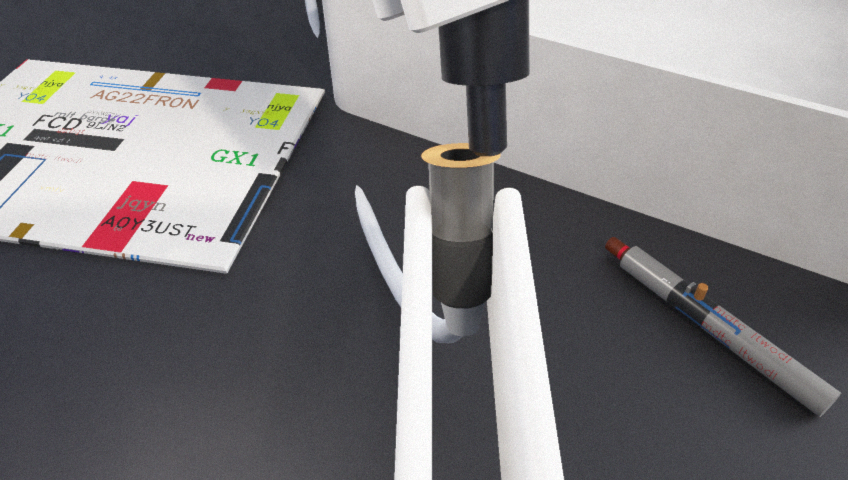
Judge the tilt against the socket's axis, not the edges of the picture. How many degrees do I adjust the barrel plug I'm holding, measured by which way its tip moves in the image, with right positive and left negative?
-2°
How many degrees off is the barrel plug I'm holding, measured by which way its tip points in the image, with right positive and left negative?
2°
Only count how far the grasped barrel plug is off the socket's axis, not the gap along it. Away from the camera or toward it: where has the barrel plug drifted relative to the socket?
Toward it
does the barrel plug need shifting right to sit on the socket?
no
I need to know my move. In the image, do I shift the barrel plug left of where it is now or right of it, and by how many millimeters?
Left of it, 4 mm
